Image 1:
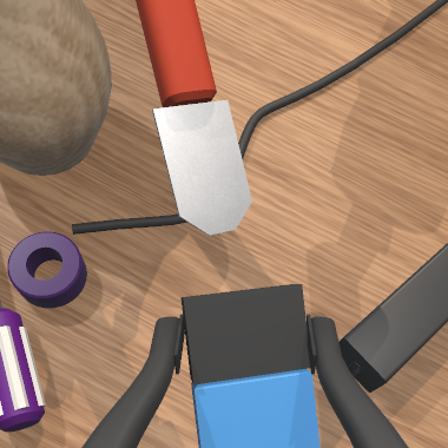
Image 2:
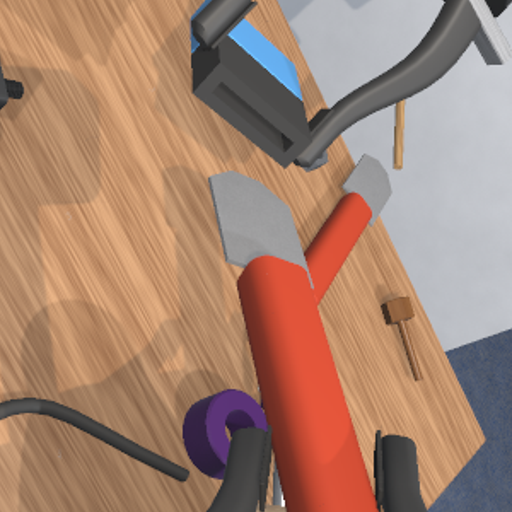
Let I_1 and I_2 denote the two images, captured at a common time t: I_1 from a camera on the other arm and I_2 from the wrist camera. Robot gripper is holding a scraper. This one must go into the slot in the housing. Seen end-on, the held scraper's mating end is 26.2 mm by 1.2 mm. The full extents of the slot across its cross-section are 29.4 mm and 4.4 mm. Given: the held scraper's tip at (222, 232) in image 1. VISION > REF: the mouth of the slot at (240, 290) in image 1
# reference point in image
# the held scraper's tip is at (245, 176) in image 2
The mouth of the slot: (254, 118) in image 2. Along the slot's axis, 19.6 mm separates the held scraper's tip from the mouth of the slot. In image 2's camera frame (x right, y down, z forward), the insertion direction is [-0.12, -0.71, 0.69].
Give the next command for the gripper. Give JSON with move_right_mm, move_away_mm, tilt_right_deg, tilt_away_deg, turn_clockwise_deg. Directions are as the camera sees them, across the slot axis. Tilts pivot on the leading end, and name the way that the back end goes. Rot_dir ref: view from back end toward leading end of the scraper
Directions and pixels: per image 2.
{"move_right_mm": 4.7, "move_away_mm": -7.5, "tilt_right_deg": -5, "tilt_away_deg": -5, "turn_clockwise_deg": 13}
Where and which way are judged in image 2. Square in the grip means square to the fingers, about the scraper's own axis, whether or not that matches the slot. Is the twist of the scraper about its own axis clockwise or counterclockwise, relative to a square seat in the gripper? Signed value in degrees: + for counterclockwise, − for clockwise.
-32
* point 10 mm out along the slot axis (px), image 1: (236, 259)
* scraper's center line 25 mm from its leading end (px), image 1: (204, 158)
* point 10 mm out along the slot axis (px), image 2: (256, 135)
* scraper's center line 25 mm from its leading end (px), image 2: (259, 231)
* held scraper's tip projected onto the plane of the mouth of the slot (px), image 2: (241, 142)
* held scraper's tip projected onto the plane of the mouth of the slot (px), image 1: (229, 291)
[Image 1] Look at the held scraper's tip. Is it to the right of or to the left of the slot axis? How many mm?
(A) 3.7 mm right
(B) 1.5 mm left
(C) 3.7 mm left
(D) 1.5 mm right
C
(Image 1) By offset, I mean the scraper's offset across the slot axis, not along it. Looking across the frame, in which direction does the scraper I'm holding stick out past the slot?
To the left.
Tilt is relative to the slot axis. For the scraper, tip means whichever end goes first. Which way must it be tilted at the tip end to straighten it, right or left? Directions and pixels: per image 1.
left
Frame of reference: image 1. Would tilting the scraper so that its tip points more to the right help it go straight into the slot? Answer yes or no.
no
